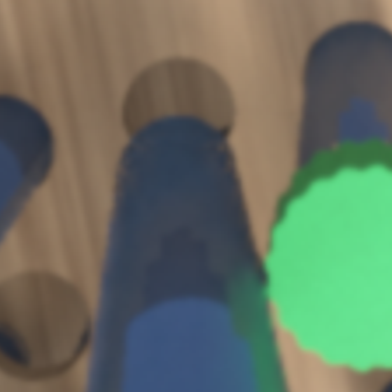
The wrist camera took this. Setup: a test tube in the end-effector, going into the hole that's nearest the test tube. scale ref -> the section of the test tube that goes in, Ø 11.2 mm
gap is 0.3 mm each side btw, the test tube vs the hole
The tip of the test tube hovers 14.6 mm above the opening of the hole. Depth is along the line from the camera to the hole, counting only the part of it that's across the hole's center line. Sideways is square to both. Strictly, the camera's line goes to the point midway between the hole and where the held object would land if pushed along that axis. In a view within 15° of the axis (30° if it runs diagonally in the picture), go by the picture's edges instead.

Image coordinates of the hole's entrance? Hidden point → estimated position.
(179, 112)
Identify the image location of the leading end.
(177, 172)
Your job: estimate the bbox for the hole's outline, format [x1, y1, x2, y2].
[122, 56, 235, 167]
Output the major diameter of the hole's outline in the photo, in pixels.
113
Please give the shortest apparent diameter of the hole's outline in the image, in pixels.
110
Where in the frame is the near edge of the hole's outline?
(199, 60)
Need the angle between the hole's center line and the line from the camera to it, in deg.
16
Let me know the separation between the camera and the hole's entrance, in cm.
15.8 cm
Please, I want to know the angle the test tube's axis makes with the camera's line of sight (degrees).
12
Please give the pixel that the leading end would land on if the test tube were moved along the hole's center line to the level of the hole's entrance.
(192, 129)
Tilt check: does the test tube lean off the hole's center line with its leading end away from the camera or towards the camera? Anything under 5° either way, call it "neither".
away
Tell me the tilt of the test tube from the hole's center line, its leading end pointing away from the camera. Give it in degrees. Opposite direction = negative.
+7
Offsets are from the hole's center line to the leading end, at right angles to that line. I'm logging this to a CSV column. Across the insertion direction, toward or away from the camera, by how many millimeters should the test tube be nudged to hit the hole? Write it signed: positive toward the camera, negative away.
1.3
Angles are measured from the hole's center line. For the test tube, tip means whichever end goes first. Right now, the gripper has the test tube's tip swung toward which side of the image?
Left
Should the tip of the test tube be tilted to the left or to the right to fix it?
The tip should be tilted to the right.
